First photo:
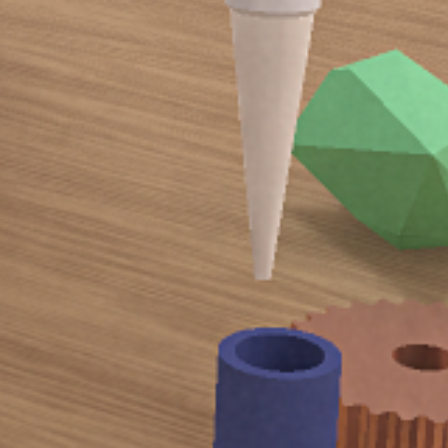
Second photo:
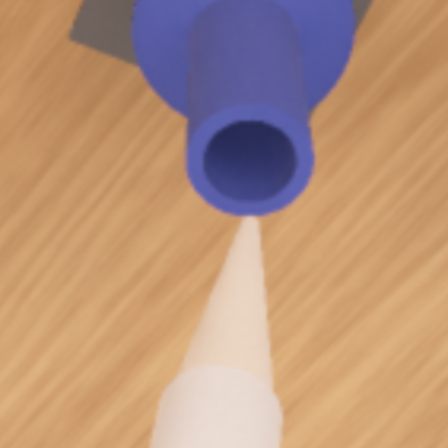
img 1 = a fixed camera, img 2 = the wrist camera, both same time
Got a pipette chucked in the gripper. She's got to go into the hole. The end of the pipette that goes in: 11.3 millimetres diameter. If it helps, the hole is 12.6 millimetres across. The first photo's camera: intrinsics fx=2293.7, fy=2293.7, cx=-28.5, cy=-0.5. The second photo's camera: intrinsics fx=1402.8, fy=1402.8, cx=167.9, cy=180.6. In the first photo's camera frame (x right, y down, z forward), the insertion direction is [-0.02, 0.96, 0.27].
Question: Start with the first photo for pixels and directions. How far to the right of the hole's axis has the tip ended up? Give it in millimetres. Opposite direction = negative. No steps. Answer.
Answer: -3

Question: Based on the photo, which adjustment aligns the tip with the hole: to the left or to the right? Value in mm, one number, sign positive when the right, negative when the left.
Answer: 3

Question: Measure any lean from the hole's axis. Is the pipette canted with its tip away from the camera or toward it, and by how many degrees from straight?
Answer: Tip toward the camera, 6°

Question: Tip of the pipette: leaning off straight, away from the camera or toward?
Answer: Toward
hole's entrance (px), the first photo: (279, 352)
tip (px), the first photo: (262, 277)
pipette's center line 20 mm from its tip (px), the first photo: (267, 136)
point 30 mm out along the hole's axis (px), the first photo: (291, 149)
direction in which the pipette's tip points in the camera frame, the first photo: [-0.01, 0.99, 0.17]
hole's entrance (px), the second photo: (249, 161)
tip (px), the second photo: (250, 224)
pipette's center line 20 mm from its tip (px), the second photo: (236, 314)
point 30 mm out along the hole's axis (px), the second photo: (256, 287)
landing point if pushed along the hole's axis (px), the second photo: (248, 181)
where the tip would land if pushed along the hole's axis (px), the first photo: (258, 351)
